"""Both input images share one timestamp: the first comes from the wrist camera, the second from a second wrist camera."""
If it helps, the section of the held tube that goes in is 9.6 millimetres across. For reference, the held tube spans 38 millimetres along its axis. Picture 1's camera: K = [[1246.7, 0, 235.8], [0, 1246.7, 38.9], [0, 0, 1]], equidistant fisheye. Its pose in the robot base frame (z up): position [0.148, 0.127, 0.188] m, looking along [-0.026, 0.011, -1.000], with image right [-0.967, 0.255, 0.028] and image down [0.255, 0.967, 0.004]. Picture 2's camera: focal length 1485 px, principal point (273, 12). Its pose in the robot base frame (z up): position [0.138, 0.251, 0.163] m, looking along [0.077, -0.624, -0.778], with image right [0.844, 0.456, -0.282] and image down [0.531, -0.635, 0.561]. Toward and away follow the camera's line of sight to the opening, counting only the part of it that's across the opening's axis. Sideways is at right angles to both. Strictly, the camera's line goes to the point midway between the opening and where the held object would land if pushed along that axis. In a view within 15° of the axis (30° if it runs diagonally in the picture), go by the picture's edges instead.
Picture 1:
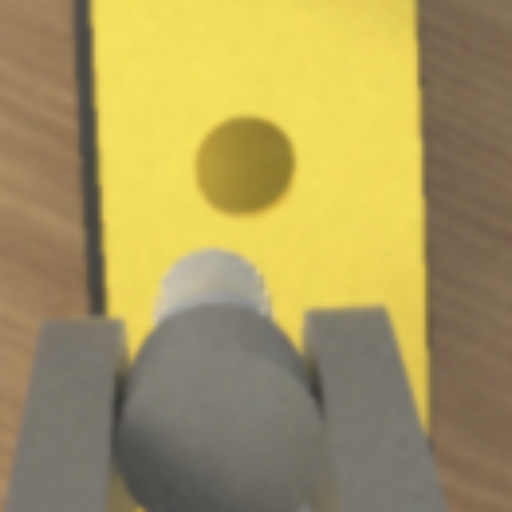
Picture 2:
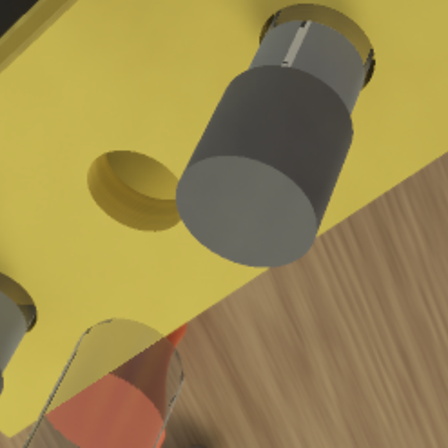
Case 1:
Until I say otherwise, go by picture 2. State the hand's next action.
Shift the held tube 6.6 mm left and 7.0 mm away from the camera. Then slide it straight in.
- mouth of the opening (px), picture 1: (246, 167)
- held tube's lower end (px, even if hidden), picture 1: (213, 301)
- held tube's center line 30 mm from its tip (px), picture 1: (218, 407)
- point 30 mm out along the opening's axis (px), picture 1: (260, 208)
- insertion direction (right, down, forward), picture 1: [-0.03, 0.00, 1.00]
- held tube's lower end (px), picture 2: (134, 355)
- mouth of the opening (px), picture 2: (136, 191)
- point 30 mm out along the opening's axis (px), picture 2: (10, 425)
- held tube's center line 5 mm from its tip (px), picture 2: (112, 399)
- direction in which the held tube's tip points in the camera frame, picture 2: [0.28, -0.56, 0.78]
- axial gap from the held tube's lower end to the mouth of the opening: 23.1 mm
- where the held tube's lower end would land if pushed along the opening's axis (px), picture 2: (219, 178)
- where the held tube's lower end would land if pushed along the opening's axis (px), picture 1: (211, 253)
